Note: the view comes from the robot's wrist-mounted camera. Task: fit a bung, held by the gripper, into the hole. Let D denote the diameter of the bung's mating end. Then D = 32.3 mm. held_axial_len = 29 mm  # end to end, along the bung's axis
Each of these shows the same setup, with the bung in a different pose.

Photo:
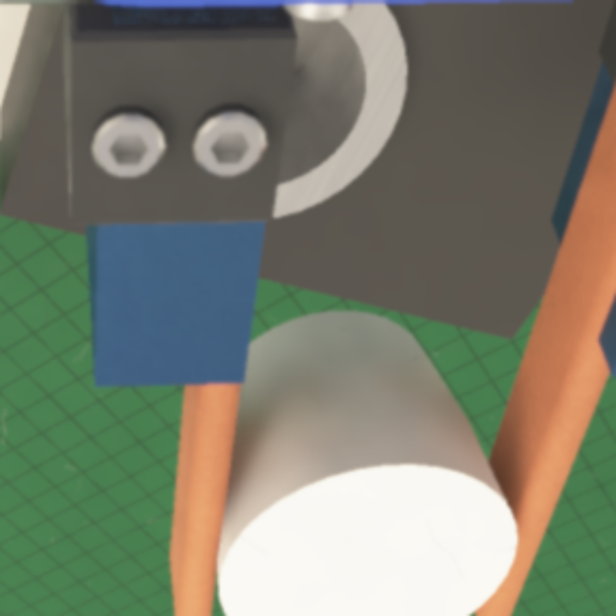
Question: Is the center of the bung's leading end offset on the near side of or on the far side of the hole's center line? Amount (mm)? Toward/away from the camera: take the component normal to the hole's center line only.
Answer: near side, 0.1 mm

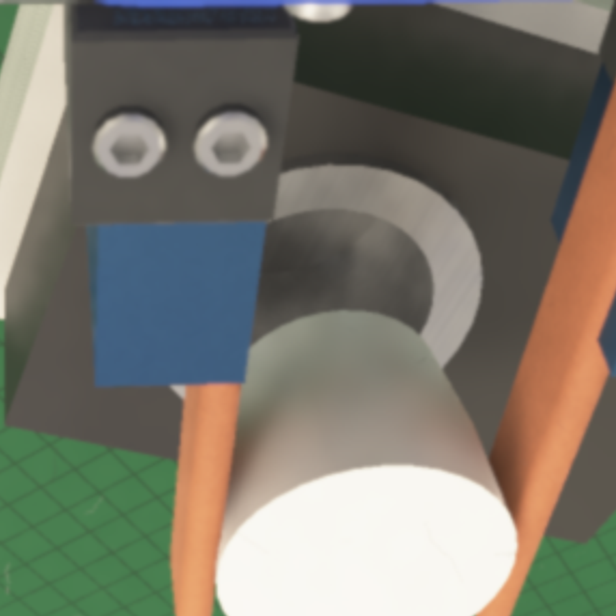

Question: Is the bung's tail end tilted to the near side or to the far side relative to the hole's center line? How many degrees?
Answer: 0°

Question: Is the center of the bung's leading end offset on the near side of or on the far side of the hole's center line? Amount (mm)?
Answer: 0.0 mm

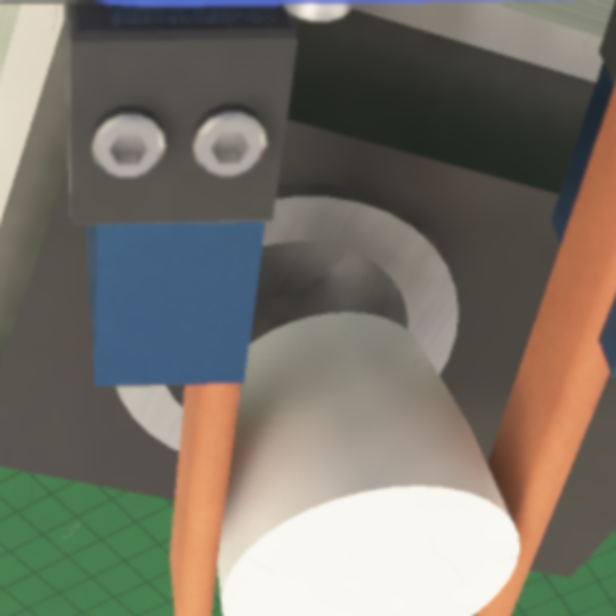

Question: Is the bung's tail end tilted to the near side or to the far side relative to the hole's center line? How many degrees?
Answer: far side, 5°

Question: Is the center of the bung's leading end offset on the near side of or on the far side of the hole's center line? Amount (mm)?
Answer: far side, 1.0 mm
